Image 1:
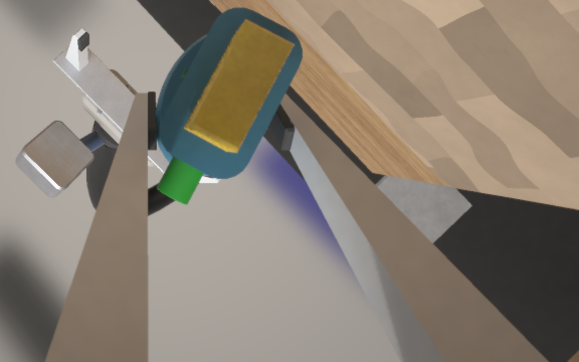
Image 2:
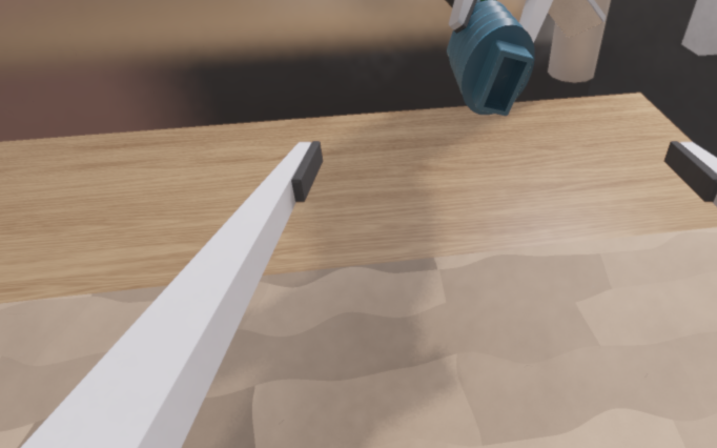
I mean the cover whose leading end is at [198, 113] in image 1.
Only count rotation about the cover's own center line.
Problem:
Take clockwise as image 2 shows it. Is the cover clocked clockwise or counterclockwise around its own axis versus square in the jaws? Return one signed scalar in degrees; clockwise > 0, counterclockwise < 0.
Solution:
-29
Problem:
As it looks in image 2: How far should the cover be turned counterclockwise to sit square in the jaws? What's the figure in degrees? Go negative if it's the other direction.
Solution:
-29
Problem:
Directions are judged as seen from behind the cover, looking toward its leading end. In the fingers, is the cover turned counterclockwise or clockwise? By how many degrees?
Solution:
29 degrees clockwise
